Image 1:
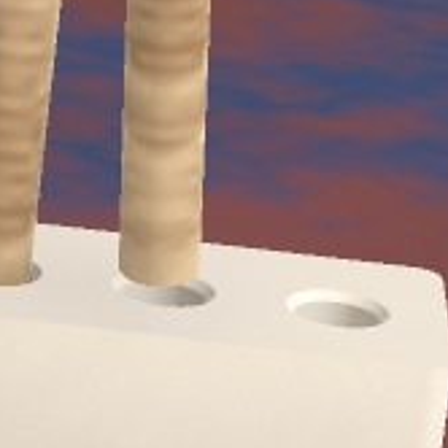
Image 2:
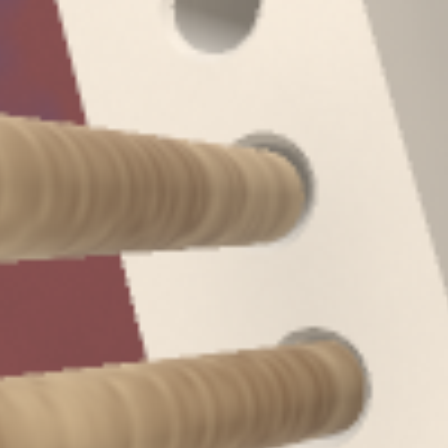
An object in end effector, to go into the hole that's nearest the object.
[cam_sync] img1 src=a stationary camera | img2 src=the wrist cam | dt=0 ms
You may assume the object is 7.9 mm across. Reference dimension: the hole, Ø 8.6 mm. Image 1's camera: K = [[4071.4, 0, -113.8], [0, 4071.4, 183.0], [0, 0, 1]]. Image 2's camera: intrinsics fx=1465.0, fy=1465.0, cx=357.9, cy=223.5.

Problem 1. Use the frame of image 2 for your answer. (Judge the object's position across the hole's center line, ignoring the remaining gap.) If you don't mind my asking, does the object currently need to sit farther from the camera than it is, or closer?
farther

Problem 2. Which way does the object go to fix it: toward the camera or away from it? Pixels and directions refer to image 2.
Away from the camera, 1 mm.

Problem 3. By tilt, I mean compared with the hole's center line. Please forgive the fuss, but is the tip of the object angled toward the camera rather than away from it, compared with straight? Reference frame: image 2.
No

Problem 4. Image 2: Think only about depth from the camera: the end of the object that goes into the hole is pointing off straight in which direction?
Away from the camera
